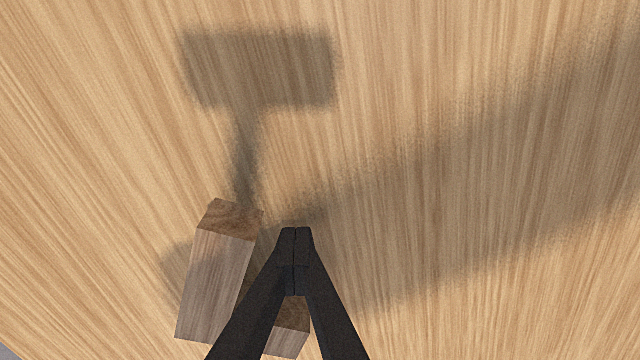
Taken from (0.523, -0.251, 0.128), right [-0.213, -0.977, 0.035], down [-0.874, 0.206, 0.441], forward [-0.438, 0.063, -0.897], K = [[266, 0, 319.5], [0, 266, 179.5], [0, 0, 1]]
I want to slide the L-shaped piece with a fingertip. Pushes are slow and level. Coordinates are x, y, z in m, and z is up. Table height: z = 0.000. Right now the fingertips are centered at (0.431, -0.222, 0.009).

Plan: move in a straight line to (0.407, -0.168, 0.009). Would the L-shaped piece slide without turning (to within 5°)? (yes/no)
no

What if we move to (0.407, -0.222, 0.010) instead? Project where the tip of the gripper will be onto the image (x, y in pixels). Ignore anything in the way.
(306, 272)

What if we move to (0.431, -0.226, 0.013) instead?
(303, 244)

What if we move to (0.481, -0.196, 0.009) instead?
(218, 170)

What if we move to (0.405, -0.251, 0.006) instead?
(354, 261)
